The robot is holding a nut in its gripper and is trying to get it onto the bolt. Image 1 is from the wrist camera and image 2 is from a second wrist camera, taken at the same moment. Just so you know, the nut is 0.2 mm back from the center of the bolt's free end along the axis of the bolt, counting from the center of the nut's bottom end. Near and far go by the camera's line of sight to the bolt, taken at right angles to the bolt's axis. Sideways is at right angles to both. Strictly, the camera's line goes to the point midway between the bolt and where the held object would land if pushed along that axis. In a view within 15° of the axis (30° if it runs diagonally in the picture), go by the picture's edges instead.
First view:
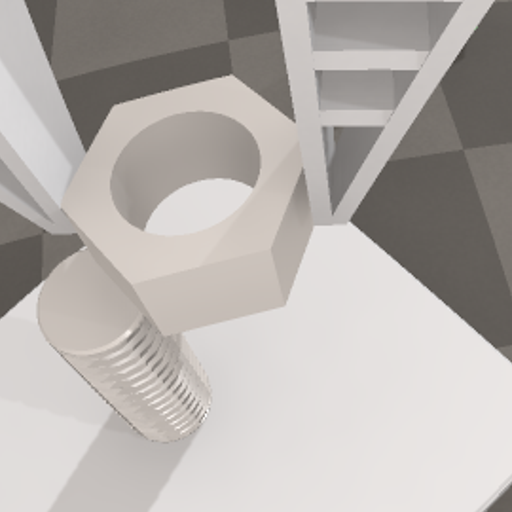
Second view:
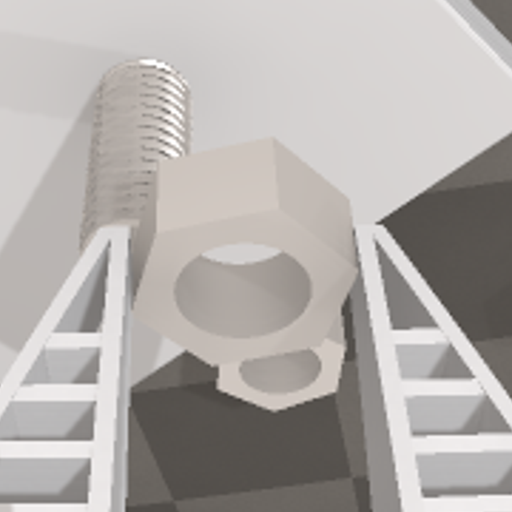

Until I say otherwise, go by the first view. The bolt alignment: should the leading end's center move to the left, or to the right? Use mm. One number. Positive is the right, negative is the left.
-13
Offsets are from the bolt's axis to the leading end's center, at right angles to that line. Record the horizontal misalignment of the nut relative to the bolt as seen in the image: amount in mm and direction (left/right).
13 mm right
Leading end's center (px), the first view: [208, 233]
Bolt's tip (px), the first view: [90, 297]
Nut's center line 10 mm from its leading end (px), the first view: [184, 171]
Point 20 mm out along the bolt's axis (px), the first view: [1, 172]
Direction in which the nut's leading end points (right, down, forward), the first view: [0.00, 0.35, 0.94]
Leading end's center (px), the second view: [239, 218]
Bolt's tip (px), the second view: [134, 263]
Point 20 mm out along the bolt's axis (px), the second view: [127, 417]
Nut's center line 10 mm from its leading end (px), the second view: [243, 291]
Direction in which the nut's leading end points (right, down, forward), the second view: [-0.02, -0.74, 0.67]
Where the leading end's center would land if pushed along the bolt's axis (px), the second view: [239, 217]
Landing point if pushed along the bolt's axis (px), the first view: [208, 234]
